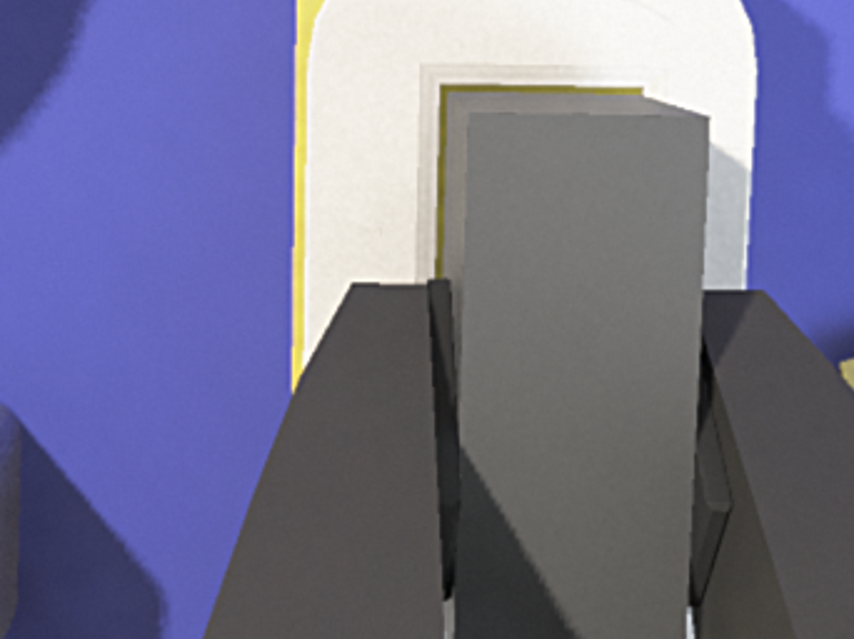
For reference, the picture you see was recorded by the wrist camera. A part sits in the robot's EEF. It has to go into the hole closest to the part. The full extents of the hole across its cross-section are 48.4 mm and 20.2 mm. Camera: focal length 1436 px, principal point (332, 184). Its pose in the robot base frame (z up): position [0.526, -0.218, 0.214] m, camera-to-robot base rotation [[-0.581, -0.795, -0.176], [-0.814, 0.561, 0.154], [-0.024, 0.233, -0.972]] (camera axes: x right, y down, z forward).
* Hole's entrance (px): (535, 327)
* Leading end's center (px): (537, 332)
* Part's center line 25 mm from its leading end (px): (574, 402)
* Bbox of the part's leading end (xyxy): [435, 91, 643, 564]
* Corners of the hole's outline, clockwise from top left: (440, 83), (646, 87), (626, 562), (428, 558)
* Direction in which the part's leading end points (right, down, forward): [0.02, -0.12, 0.99]

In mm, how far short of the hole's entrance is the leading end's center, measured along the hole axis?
Unclear from nearly end-on: probably 0 to 7 mm. A look from the side would settle it.
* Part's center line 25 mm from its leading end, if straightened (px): (574, 402)
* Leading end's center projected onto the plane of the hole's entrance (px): (534, 326)
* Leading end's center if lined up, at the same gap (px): (538, 333)

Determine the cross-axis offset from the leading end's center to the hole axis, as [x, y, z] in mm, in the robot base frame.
[-0.2, 0.0, 0.0]

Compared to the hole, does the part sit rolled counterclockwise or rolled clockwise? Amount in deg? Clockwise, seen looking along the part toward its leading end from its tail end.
0°

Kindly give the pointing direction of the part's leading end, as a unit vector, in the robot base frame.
[-0.09, 0.07, -0.99]

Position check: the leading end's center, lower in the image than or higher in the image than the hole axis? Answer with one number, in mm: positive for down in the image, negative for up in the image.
-0.1
